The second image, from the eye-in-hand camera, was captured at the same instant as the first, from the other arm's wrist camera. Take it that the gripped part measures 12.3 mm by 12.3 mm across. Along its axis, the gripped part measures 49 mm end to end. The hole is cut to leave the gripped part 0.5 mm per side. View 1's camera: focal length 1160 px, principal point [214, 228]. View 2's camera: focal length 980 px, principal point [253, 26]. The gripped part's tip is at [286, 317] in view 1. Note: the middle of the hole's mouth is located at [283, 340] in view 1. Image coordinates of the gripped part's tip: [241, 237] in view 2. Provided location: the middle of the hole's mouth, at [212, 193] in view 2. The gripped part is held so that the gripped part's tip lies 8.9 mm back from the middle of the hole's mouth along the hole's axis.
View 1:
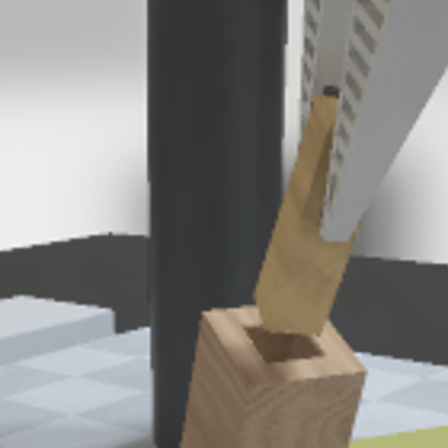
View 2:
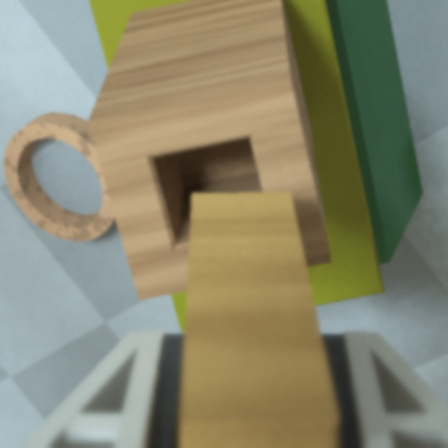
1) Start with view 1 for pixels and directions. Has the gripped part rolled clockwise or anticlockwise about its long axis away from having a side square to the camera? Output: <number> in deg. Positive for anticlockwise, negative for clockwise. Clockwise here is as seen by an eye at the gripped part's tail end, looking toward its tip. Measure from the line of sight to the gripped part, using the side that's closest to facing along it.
+21.9
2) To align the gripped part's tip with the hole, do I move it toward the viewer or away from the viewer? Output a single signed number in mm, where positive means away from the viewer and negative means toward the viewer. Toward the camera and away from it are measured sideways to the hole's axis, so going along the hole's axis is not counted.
+4
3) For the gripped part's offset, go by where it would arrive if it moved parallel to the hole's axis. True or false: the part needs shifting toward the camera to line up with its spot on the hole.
False
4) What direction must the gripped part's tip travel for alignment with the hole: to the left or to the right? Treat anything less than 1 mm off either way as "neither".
neither
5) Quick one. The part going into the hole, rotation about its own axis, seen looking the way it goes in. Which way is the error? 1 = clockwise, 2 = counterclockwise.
1
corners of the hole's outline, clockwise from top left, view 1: [243, 326], [297, 320], [323, 355], [267, 362]
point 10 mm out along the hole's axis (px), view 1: [290, 302]
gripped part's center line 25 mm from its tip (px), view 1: [319, 217]
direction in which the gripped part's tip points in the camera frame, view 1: [-0.23, 0.84, 0.50]
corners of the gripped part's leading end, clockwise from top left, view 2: [196, 195], [286, 194], [286, 278], [197, 280]
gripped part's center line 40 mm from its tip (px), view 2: [255, 426]
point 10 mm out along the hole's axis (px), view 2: [209, 230]
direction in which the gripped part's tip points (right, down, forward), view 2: [-0.04, -0.20, 0.98]
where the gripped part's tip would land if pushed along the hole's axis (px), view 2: [241, 204]
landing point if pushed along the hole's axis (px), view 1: [279, 351]
